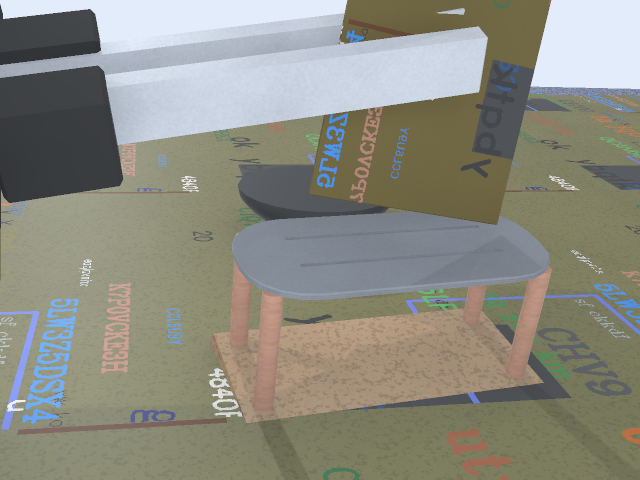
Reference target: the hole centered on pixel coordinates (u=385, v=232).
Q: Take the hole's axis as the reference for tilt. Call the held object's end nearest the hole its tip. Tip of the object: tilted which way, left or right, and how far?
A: 3° to the left
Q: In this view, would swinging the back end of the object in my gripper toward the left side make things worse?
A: No
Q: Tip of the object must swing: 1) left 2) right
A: 2
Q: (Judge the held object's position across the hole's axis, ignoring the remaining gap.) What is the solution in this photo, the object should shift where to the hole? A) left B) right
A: A
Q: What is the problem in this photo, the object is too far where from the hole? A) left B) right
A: B
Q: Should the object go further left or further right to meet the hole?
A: left
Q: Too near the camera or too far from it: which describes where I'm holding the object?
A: Too far from it.
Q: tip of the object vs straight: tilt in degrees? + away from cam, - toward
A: -19°
